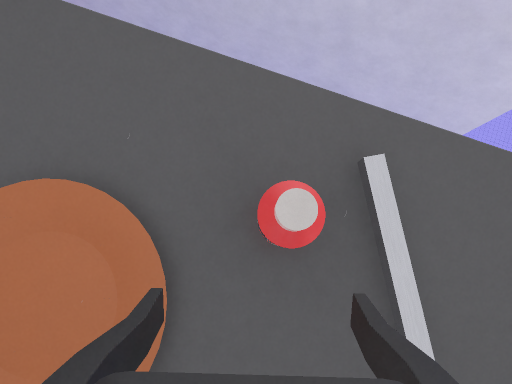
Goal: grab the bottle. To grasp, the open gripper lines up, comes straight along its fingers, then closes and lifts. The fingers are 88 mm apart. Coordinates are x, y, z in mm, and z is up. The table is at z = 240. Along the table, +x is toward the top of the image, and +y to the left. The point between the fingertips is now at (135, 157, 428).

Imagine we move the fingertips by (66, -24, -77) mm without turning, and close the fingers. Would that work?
Yes.

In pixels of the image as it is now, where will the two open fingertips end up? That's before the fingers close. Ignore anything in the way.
(230, 189) and (353, 192)

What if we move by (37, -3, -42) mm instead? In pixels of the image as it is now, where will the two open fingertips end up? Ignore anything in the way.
(189, 229) and (335, 232)

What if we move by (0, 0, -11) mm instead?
(169, 300) and (345, 305)

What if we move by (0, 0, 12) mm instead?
(156, 309) and (358, 315)

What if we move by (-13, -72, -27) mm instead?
(308, 321) and (472, 326)

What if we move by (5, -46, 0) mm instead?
(260, 294) and (449, 299)

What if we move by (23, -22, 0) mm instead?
(211, 254) and (396, 259)

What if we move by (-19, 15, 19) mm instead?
(113, 361) and (329, 367)
